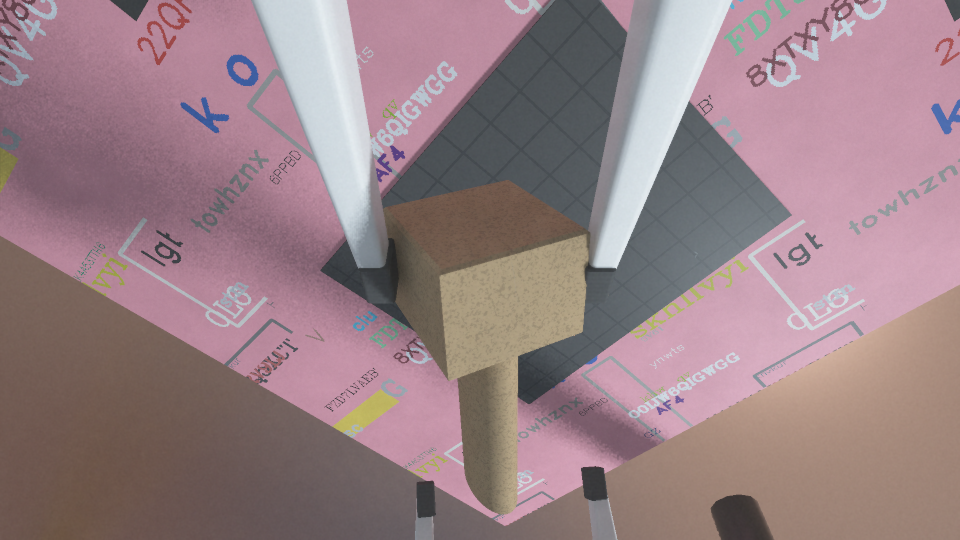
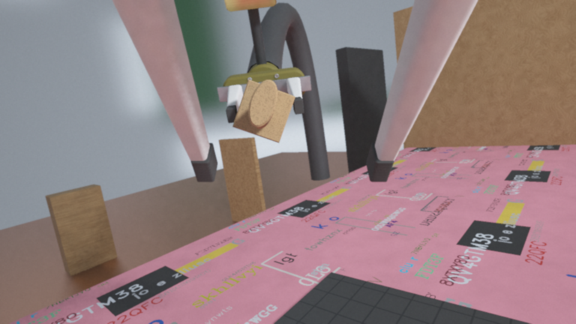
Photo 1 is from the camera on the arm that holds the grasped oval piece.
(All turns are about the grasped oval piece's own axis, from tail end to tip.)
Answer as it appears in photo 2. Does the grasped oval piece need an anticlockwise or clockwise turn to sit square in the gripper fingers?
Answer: anticlockwise

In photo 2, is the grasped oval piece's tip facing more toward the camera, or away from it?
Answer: toward

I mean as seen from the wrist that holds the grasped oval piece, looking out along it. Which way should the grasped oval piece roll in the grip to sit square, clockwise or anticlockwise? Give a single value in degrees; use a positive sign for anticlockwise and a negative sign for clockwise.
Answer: -27

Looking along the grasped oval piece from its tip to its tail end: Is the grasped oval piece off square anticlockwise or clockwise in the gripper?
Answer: clockwise
